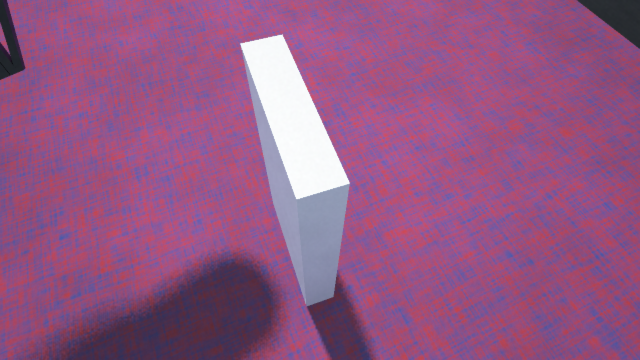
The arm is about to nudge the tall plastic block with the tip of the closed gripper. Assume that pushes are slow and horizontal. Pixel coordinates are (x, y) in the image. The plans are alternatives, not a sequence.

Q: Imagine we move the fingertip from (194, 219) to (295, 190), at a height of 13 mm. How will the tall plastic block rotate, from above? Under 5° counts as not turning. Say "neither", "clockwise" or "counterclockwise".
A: clockwise

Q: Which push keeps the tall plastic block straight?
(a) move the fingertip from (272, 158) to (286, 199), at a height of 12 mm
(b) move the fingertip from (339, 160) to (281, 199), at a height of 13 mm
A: (a)
